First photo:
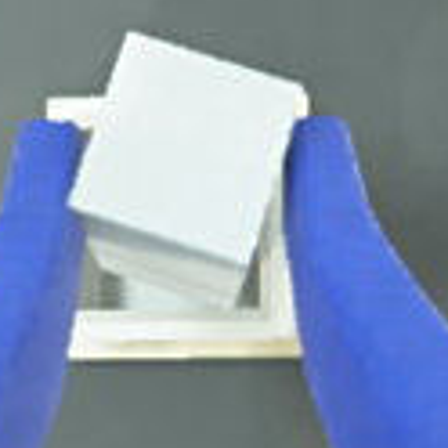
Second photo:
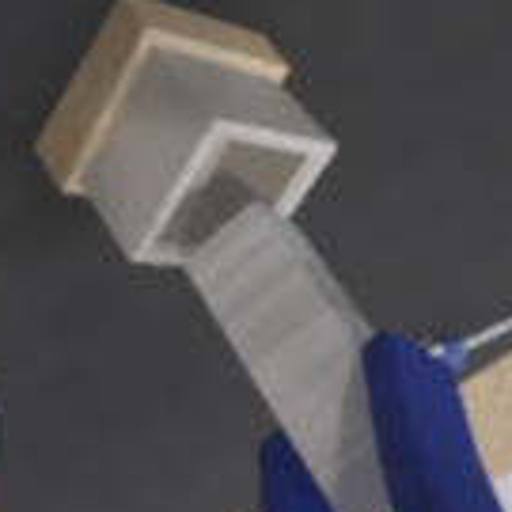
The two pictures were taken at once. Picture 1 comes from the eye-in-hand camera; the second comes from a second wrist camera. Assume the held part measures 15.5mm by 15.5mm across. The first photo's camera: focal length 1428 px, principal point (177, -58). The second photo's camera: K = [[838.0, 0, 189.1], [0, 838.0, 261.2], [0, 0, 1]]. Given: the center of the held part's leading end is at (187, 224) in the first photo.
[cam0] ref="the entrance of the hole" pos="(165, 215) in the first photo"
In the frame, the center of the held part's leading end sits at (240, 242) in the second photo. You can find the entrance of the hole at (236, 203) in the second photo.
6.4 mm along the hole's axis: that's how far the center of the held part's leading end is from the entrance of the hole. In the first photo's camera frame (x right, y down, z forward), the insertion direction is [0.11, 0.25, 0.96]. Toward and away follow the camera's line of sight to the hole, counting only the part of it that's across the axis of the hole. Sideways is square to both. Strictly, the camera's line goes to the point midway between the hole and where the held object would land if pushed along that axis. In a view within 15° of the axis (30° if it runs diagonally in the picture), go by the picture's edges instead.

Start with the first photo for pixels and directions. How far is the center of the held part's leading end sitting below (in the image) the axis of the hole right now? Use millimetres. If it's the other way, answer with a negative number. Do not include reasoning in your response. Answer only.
1.5

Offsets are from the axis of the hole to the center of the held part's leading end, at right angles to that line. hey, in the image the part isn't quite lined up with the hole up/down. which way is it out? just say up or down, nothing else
down

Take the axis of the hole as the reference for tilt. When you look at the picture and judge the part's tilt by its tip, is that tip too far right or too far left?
The tip is too far left.

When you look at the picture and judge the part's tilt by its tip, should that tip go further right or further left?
The tip should go further right.

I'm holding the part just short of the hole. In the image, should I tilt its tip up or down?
Up

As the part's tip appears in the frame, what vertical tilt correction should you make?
Tip tilted up

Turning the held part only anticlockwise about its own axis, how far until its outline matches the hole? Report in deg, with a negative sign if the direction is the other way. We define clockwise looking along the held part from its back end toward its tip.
19

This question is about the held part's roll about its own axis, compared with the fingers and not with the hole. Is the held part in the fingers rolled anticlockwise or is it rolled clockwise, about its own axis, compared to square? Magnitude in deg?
clockwise, 19°

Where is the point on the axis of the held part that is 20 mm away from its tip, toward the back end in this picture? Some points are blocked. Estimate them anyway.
(187, 198)

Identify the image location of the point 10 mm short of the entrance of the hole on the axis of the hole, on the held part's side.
(154, 209)

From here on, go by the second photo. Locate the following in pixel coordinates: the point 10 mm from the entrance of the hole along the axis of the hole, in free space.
(267, 242)

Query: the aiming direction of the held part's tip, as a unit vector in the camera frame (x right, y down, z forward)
[-0.47, -0.75, 0.46]

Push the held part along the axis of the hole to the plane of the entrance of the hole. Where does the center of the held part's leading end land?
(220, 217)

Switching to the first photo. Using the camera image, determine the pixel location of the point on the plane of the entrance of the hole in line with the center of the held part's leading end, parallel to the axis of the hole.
(192, 227)

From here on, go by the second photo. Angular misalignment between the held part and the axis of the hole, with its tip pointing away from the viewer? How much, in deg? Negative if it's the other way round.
-7
